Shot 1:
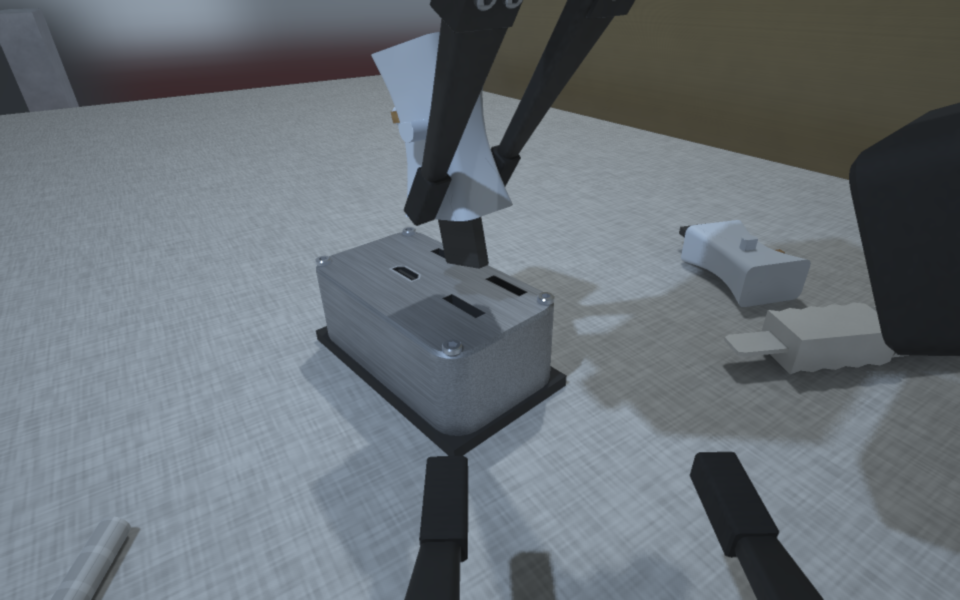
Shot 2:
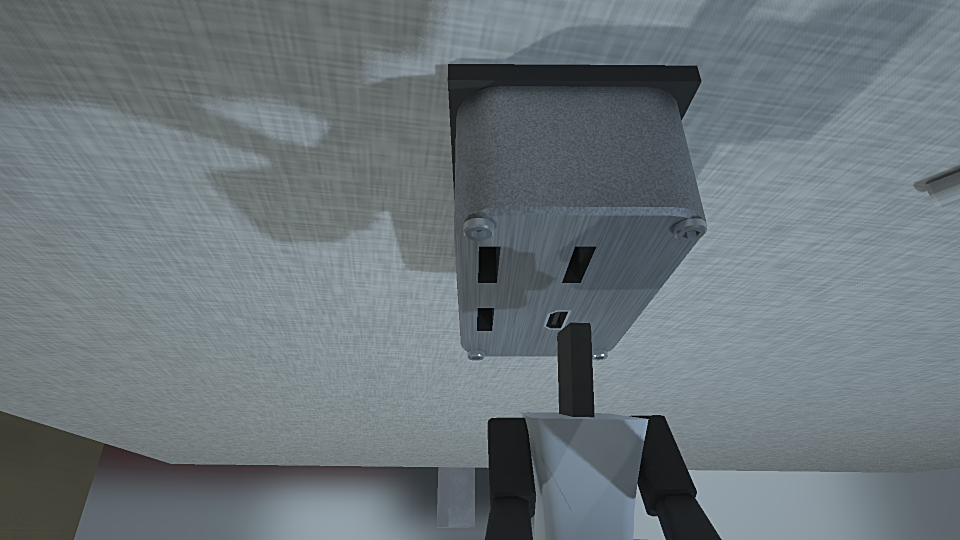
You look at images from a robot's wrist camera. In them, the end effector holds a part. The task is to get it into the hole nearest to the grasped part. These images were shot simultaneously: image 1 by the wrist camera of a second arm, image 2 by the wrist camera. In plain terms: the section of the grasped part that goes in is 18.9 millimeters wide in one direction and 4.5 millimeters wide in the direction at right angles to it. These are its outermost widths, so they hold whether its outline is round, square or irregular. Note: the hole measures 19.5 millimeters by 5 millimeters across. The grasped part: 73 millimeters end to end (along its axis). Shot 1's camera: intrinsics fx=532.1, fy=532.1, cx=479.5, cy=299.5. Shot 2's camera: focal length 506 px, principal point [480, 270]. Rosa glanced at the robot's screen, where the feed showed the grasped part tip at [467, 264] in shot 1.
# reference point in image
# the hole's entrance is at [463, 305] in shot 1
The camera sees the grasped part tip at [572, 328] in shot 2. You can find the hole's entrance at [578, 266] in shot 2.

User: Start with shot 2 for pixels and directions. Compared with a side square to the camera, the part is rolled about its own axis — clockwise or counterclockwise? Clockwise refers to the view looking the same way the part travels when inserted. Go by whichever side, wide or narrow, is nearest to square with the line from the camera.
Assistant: clockwise

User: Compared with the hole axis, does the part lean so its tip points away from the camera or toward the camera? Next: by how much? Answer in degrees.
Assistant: toward, 13 deg

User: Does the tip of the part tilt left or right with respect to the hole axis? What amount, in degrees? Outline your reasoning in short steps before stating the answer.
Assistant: Tip at [572, 328]
30 mm back along its center line: [577, 465]
If it were straight, that would be at [585, 465]
The difference has a component of 9.3 px left
At about 4.79 px/mm, that's 9.3 / 4.79 = 1.9 mm
Its rear end leans asin(1.9 / 30) = 4° that way, so its tip points right
Answer: right, 4 deg

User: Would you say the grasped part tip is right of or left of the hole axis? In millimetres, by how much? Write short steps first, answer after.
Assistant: Tip at [572, 328], hole at [578, 266]
Gap along the axis ≈ 16.1 mm
Pushed straight in, it lands at [566, 266]
Its miss has a component of 11.2 px left
Scale that way ≈ 4.12 px/mm
Offset = 11.2 / 4.12 = 2.7 mm
Answer: left, 2.7 mm

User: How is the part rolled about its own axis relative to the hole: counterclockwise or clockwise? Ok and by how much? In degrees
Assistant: counterclockwise, 1 deg
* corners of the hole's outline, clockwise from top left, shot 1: [441, 298], [451, 293], [486, 313], [475, 318]
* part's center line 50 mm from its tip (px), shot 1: [441, 118]
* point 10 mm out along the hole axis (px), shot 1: [462, 281]
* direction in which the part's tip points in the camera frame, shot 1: [0.16, 0.93, 0.34]
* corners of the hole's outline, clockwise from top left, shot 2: [575, 246], [596, 246], [580, 283], [561, 283]
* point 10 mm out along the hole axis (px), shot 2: [582, 303]
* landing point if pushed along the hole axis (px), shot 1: [468, 302]

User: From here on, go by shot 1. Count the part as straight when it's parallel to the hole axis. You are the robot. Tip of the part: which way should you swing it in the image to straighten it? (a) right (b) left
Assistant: b

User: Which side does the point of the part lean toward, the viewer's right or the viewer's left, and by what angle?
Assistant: The viewer's right, 8°
